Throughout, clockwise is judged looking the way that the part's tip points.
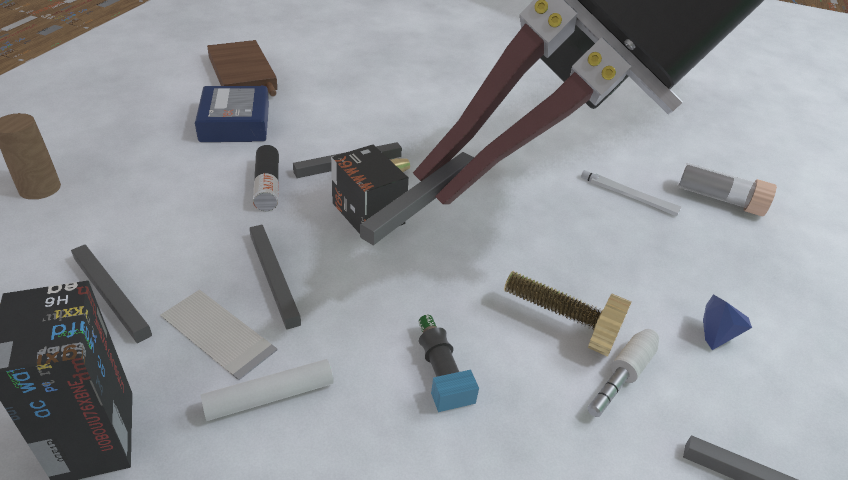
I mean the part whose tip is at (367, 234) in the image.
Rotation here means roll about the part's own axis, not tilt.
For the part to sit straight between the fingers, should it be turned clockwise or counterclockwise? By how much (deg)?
Counterclockwise, 25.6°

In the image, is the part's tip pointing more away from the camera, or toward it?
Toward

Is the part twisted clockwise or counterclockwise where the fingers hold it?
Clockwise
